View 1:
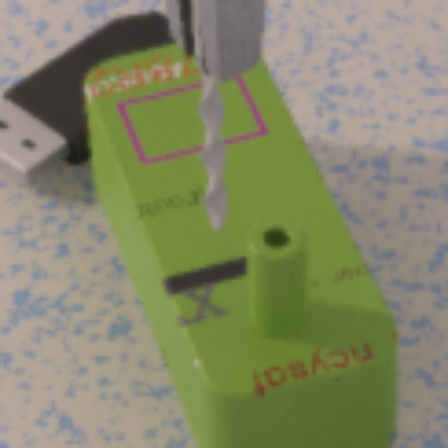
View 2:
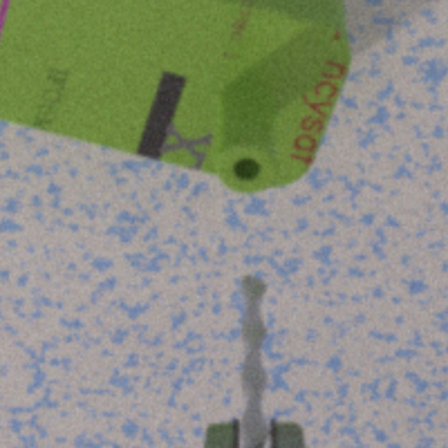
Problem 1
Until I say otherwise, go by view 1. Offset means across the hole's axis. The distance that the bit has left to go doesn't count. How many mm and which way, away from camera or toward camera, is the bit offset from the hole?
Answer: 6 mm toward the camera.

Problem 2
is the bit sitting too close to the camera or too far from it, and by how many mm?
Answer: too close to the camera, 6 mm

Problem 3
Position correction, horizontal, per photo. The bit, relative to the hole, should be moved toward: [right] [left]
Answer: Right

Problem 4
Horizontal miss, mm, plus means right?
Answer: -7 mm

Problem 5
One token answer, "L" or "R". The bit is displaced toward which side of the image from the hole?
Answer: L
